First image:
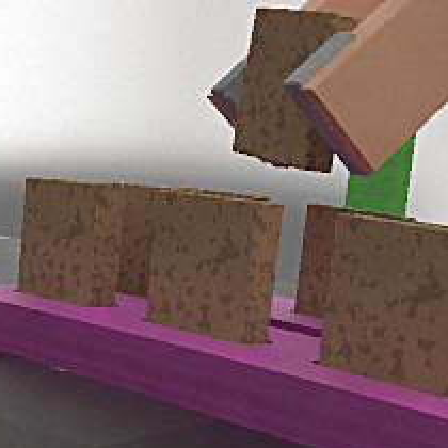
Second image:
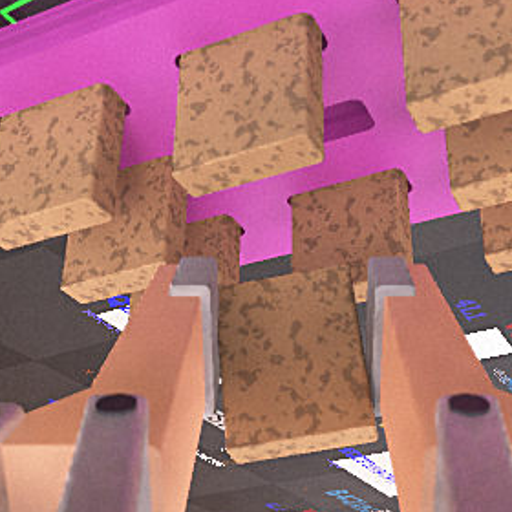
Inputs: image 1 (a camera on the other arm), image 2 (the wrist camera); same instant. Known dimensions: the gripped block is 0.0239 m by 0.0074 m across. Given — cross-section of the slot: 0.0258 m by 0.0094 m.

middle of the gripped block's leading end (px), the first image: (279, 161)
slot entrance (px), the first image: (282, 324)
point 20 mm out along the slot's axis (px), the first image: (294, 223)
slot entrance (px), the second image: (304, 131)
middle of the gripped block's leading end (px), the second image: (283, 285)
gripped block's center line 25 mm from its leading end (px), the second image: (299, 418)
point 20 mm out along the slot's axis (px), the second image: (305, 220)
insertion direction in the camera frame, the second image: [0.00, -0.88, 0.47]
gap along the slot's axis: 31.7 mm
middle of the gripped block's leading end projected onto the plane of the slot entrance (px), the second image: (284, 141)
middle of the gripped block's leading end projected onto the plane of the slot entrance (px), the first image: (260, 320)

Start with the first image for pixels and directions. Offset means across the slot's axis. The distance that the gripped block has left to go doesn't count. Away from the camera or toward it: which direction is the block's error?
Away from the camera.

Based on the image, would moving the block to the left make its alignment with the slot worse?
Yes

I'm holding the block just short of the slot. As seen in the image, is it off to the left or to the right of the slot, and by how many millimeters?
To the left, 4.3 mm

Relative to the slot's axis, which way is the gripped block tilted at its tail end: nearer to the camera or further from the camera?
nearer

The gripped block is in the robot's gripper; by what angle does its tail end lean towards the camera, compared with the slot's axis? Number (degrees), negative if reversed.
5.5

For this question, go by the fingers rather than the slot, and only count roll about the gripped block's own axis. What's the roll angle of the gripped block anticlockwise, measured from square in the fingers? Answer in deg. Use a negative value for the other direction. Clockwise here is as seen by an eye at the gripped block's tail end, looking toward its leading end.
10.1

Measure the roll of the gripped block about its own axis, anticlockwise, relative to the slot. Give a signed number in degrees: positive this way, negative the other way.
-14.7

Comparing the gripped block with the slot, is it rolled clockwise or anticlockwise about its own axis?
clockwise

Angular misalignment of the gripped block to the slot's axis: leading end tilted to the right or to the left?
left

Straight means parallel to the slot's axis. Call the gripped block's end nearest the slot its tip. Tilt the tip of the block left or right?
Right
